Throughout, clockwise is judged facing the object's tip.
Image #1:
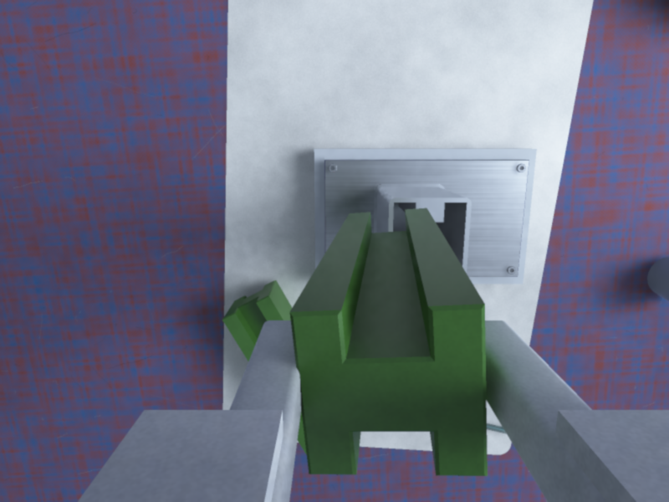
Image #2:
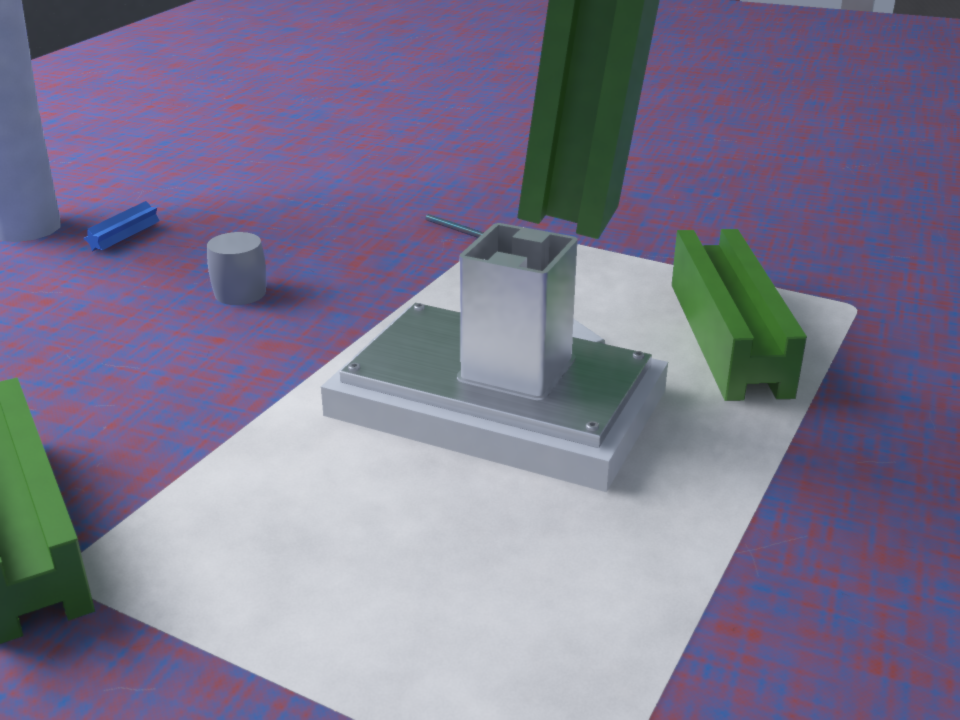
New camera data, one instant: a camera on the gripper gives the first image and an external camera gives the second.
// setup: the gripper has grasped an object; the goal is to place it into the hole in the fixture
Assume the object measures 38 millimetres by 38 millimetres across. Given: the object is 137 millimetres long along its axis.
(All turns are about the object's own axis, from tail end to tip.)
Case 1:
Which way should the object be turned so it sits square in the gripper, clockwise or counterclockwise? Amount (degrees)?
5 deg counterclockwise

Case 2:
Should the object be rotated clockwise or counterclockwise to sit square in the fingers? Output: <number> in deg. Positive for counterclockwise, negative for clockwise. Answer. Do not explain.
5
